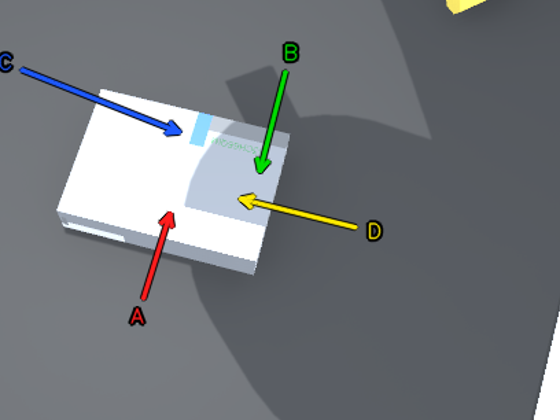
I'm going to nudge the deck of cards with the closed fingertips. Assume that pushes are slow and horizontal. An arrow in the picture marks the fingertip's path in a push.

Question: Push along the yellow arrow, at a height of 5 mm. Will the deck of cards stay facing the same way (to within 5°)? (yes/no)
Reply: yes
